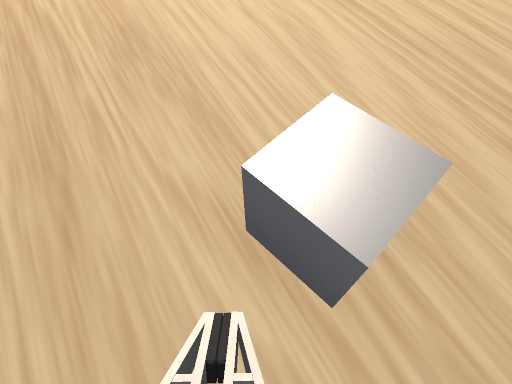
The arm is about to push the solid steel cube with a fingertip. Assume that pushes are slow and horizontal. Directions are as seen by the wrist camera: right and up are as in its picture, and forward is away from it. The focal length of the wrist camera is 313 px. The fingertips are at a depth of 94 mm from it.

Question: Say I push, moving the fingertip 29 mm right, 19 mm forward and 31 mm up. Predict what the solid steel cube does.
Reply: It slides along with almost no turn.

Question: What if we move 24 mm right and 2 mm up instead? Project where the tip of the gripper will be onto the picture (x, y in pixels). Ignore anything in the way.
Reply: [302, 313]
